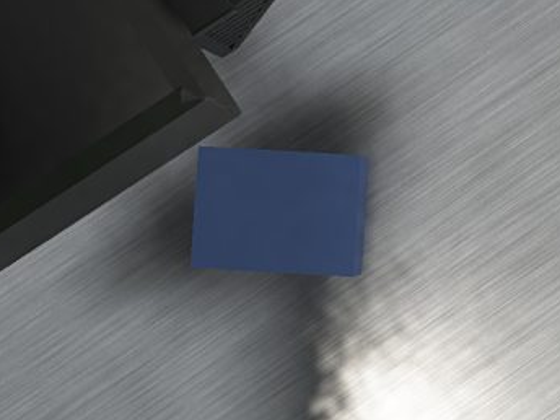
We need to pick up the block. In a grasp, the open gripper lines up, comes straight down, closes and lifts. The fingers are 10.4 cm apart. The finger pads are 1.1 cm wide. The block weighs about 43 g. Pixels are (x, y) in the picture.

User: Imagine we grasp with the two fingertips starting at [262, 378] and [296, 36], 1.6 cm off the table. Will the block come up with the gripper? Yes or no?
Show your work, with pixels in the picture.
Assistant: Way in: clear.
The fingers overlap it by 1.1 cm from their tips.
Width at the pads: 3.5 cm
Once gripped, the pads press on it head-on.
Weight: about 43 g
Center of mass: [282, 211], 0.1 cm horizontally from the middle of where it's gripped
The pads can hold that.
Answer: Yes
